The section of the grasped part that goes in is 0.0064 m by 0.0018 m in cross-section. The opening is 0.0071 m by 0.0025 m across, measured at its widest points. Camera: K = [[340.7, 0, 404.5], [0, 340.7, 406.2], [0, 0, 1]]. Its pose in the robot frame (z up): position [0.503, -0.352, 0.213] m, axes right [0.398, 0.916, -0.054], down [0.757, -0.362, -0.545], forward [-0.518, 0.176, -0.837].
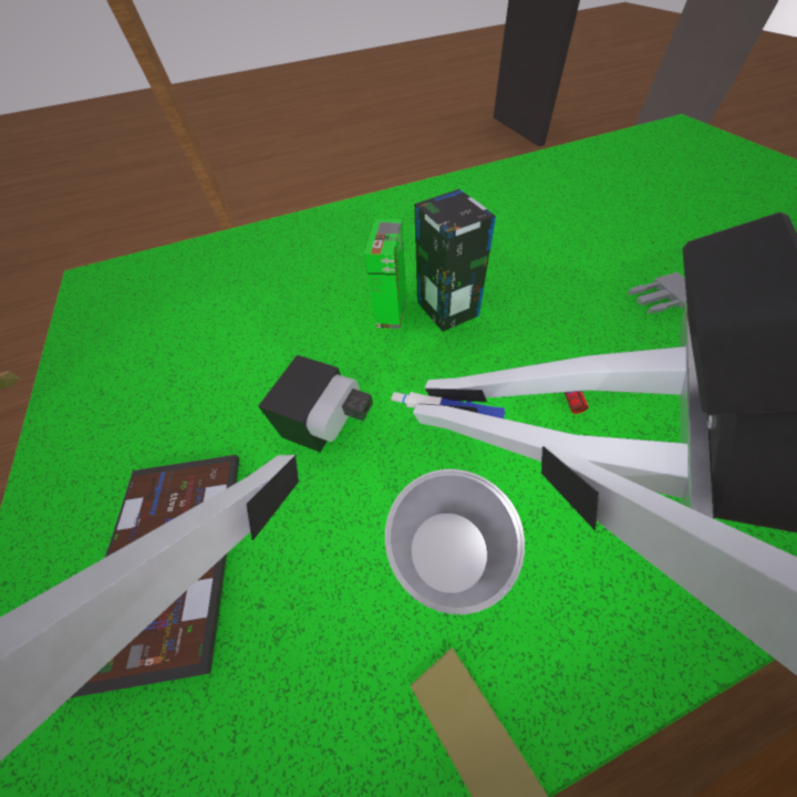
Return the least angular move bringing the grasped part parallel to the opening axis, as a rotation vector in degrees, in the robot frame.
[0, 0, -8]
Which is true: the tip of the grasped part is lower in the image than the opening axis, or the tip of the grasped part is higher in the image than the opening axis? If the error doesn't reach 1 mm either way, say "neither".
higher
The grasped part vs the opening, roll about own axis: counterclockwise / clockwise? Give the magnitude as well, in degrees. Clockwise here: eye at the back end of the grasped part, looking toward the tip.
Hard to tell from this view: probably between 26 degrees clockwise and 25 degrees counterclockwise. A closer look or another angle would help.
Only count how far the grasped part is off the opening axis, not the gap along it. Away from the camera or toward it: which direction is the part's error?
Toward the camera.
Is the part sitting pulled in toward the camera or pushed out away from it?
Pulled in toward the camera, 3.9 mm.
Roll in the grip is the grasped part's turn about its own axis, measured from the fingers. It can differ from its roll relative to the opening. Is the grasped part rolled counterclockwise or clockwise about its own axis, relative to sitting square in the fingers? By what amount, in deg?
Can't tell exactly from this view: somewhere between 52 degrees clockwise and 1 degree clockwise. I'd look again from closer, or from another side.
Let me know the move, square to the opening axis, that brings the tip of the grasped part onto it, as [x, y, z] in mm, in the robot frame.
[5.9, -6.2, -9.3]
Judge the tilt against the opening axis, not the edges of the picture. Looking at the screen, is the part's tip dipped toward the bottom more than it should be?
Yes
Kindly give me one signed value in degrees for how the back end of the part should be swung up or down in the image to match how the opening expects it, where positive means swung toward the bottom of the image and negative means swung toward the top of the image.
+7°
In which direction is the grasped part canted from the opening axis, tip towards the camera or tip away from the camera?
towards
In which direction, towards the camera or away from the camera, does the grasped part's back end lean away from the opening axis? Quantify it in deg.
away, 4 degrees
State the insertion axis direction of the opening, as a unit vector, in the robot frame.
[-0.72, -0.69, 0.00]
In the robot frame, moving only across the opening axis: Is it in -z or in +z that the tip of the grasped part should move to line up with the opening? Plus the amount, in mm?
-z, 9.3 mm
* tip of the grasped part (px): (392, 396)
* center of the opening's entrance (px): (367, 407)
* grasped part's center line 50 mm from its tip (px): (473, 411)
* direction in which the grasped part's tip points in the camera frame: [-0.96, -0.19, 0.18]
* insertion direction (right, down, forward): [-0.92, -0.30, 0.25]
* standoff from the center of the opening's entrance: 15.1 mm
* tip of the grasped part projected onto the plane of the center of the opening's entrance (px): (371, 389)
